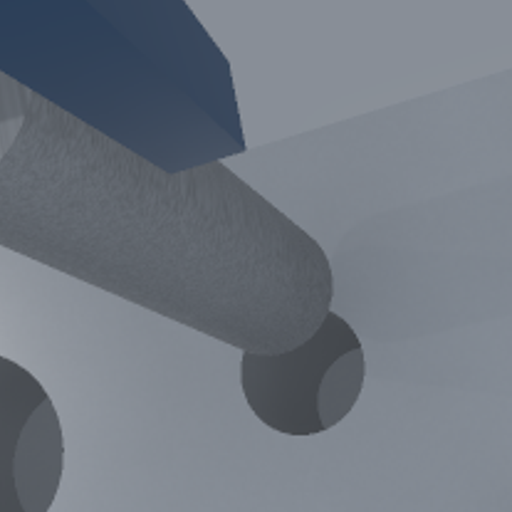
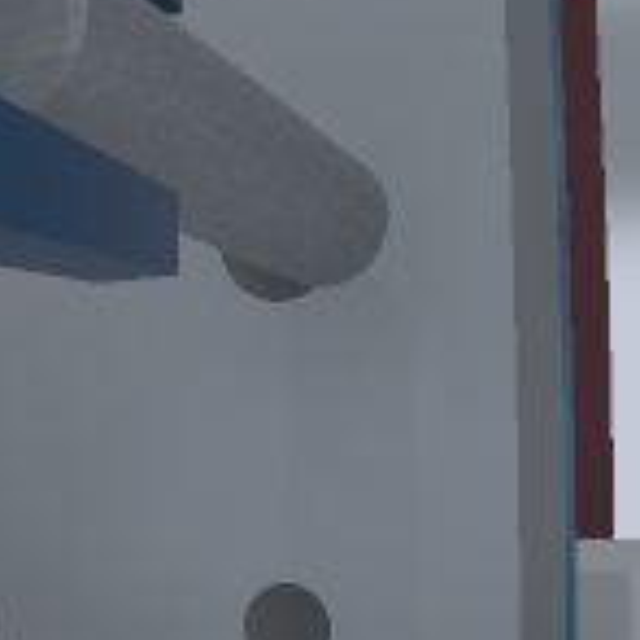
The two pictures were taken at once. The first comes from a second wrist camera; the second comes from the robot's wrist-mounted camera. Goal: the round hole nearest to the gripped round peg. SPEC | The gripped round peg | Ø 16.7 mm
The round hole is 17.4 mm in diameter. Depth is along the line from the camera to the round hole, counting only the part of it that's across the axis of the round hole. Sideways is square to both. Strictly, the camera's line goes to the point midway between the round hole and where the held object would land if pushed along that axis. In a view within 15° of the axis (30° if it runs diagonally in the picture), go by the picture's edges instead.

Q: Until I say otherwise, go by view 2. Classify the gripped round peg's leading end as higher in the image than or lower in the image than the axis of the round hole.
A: Higher
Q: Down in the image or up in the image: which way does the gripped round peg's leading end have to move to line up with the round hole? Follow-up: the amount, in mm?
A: Down, 4.4 mm
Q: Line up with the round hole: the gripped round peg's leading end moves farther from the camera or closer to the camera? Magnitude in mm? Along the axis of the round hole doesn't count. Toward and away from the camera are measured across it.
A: Farther, 8.0 mm
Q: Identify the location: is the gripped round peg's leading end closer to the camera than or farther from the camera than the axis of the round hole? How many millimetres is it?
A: Closer, 8.0 mm
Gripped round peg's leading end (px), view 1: (269,289)
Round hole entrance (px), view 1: (301,370)
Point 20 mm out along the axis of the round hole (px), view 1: (251,347)
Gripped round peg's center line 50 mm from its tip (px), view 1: (84,176)
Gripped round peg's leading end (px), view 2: (323,219)
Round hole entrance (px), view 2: (280,236)
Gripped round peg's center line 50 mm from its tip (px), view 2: (135,110)
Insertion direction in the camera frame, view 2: [0.27, -0.03, 0.96]
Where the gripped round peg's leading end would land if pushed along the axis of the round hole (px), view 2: (346,233)
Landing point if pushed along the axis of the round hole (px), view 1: (291,302)
